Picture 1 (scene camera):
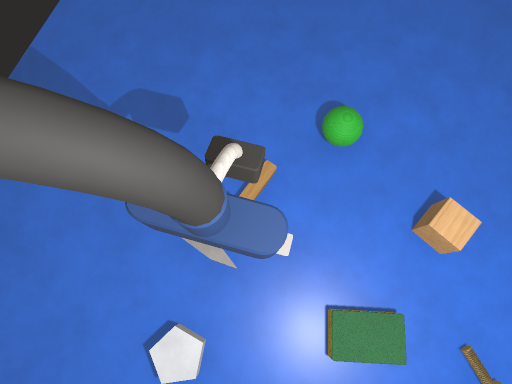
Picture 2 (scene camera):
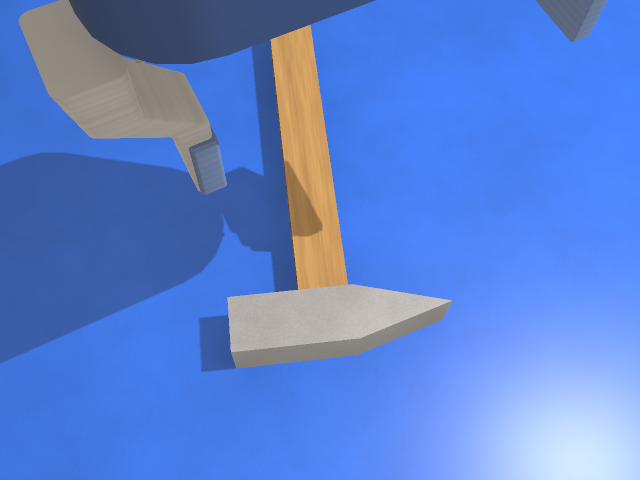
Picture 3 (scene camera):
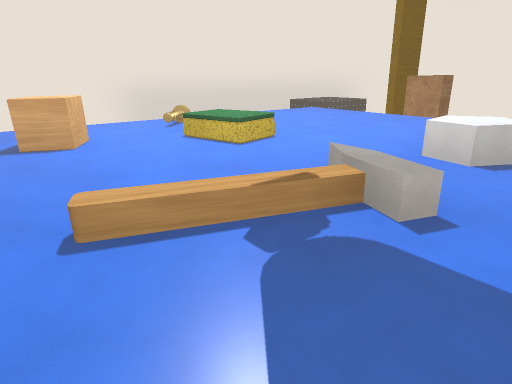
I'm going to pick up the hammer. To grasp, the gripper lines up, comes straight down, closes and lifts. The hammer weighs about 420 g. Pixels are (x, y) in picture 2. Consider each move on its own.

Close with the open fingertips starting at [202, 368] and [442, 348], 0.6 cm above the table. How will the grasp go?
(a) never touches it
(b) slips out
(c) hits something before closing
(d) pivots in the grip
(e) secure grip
b

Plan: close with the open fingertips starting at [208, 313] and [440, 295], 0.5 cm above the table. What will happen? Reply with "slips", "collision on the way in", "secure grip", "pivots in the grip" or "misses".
secure grip

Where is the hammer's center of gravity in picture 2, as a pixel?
[317, 305]

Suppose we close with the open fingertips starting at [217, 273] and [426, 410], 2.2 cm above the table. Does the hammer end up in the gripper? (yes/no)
yes

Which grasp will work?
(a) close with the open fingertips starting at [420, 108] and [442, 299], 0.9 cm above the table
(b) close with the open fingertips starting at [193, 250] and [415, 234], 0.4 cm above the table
(b)

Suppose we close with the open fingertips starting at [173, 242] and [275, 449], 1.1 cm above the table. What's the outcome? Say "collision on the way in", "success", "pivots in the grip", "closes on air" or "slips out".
slips out
